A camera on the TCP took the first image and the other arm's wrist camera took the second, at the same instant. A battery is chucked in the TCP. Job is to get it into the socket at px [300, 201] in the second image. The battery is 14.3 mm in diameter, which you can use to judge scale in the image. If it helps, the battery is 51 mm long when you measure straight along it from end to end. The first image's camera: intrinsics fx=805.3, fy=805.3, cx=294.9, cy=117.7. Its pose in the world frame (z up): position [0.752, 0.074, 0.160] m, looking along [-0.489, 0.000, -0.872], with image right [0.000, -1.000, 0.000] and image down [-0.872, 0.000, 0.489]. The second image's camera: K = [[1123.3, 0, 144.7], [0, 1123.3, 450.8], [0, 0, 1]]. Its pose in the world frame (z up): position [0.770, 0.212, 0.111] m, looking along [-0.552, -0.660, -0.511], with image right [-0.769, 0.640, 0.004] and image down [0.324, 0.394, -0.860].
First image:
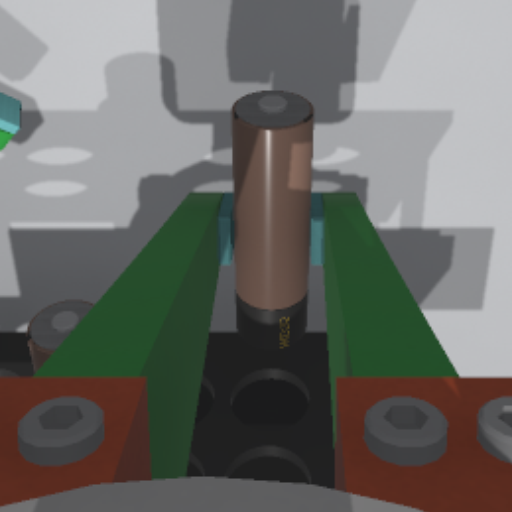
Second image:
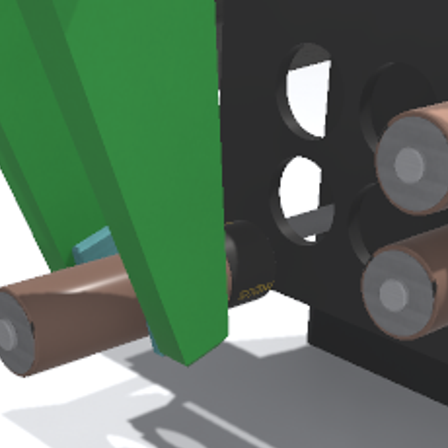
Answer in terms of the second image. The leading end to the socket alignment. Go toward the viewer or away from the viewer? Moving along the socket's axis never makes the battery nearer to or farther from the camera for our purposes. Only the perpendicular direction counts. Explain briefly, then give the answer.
The second image: leading end at [248, 259], socket at [300, 201]
The first image: leading end at [271, 324], socket at [270, 398]
Let g be the gap along the axis, d the offset away from the second image's camera, and s the offset downward in the second image
s ≈ 7.1 mm
In the second image it looks 11.2 mm out along the axis: 0.71 g + 0.71 d - 0.02 s = 11.2
In the first image it looks 0.6 mm across the axis (right is positive): 0.91 d - 0.42 s = 0.6
Solving: g = 12.0 mm, d = 3.9 mm
Answer: Toward
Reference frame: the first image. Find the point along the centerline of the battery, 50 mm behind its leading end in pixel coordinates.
[272, 107]
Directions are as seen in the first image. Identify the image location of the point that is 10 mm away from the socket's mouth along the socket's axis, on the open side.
[269, 362]
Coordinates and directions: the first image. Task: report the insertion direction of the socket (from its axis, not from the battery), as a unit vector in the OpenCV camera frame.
[0.00, 0.87, 0.49]
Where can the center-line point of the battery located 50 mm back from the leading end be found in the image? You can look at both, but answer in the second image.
[9, 333]
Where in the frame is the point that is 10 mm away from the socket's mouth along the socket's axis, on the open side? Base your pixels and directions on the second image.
[260, 213]
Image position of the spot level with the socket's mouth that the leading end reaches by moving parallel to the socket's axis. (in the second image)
[296, 244]
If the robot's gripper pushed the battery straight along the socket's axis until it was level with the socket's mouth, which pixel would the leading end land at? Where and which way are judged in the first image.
[272, 368]
